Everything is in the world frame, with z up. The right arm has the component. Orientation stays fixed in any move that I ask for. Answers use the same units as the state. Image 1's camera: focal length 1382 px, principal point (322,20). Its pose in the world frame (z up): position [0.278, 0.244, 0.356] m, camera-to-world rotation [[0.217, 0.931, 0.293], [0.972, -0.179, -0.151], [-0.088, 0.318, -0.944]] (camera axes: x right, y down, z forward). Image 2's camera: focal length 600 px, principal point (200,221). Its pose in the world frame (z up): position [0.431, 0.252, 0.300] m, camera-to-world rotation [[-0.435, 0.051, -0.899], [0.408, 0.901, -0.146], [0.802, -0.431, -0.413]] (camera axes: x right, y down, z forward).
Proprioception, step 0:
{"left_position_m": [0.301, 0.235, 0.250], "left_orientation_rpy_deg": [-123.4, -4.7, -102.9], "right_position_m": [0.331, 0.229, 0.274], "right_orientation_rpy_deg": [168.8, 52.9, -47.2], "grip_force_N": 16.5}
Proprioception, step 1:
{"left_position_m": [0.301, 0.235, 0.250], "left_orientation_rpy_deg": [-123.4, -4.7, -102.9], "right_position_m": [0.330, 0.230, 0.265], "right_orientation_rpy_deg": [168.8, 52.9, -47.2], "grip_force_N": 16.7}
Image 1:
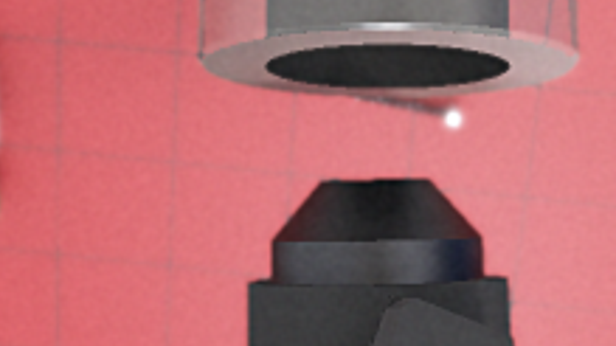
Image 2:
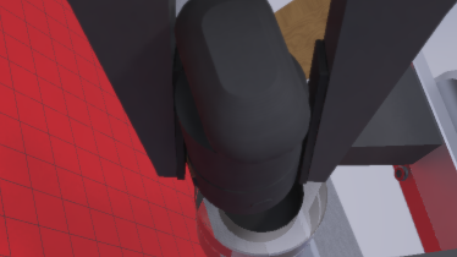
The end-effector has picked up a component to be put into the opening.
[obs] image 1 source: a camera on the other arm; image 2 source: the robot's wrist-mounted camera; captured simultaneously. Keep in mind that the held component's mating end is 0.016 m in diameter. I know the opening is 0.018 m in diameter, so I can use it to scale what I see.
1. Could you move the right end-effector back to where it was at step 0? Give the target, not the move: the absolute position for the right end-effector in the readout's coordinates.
[0.331, 0.229, 0.274]
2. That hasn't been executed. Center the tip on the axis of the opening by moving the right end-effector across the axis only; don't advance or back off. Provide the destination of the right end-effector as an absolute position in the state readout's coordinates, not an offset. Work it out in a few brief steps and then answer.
Now at [0.330, 0.230, 0.265]
Move by [-0.002, 0.001, 0.003]
x: 0.330 - 0.002 = 0.328
y: 0.230 + 0.001 = 0.231
z: 0.265 + 0.003 = 0.268
Answer: [0.328, 0.231, 0.268]
